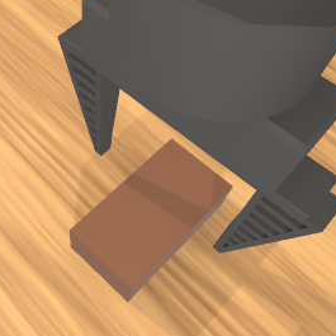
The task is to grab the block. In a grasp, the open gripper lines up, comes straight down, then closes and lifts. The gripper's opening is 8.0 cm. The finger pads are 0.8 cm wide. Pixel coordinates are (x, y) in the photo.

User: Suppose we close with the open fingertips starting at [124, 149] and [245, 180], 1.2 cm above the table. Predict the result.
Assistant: It slips out as the fingers close.
